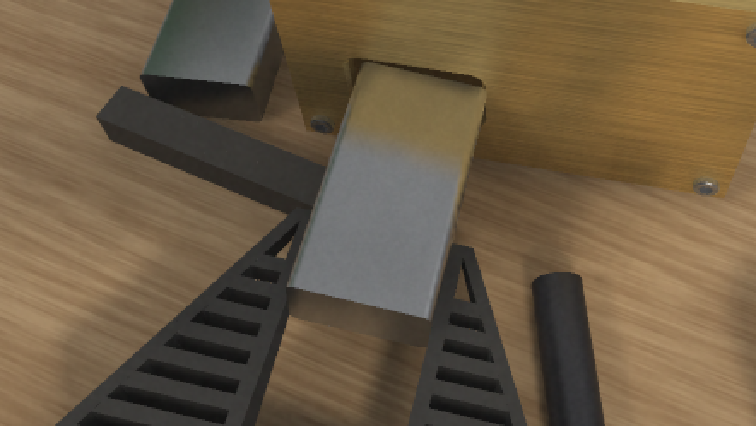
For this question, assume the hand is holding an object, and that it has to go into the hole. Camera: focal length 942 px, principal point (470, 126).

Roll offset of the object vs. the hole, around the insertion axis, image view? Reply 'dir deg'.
cw 7

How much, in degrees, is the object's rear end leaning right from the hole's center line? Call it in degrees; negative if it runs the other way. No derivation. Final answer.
0

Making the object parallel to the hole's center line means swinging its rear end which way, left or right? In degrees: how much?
0°

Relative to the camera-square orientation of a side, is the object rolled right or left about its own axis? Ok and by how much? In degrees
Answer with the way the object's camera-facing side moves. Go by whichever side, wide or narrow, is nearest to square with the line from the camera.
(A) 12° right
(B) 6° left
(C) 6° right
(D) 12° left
B
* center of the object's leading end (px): (422, 95)
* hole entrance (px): (415, 93)
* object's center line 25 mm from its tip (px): (397, 182)
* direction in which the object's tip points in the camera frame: [0.20, -0.81, 0.55]
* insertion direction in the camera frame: [0.20, -0.81, 0.55]
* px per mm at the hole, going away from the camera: 2.3
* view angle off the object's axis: 56°

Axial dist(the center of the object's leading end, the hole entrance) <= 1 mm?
yes
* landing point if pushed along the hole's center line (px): (422, 94)
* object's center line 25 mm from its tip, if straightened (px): (397, 182)
